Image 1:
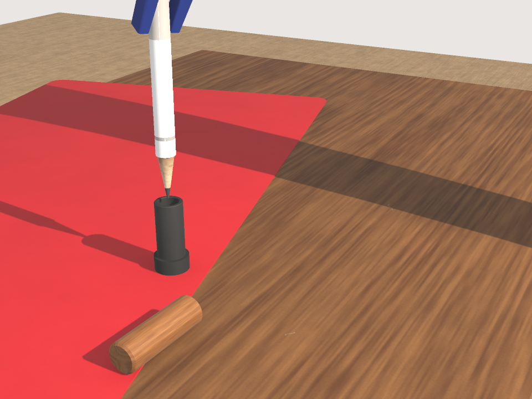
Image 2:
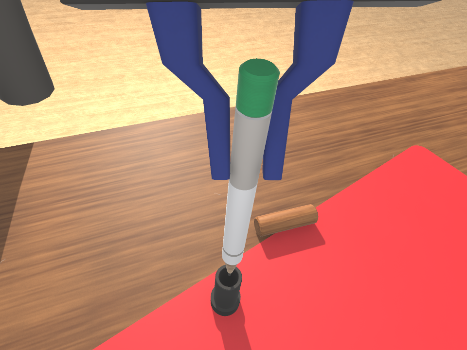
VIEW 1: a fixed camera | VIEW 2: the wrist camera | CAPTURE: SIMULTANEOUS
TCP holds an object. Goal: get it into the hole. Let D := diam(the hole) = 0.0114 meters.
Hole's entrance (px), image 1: (168, 201)
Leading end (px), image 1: (168, 197)
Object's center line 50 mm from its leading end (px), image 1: (163, 108)
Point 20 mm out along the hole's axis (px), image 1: (166, 166)
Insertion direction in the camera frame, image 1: [0.00, 0.92, 0.40]
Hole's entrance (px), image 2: (228, 276)
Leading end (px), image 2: (229, 275)
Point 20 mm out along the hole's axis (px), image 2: (231, 261)
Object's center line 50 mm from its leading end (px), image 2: (235, 230)
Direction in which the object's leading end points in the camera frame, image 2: [-0.07, 0.65, 0.75]
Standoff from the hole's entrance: 2.0 mm
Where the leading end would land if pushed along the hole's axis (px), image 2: (229, 276)
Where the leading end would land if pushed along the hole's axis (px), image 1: (168, 201)
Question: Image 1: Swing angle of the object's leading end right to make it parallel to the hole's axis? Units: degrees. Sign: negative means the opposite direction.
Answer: 0
